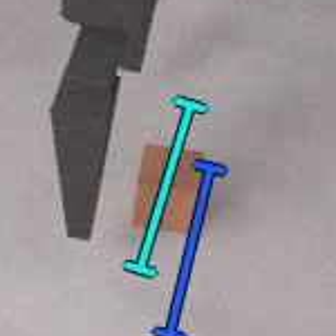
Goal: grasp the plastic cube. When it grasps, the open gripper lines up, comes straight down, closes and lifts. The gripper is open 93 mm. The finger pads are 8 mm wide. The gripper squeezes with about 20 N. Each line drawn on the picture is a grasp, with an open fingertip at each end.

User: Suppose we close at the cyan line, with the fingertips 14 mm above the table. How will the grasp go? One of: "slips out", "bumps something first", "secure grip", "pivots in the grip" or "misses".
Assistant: secure grip
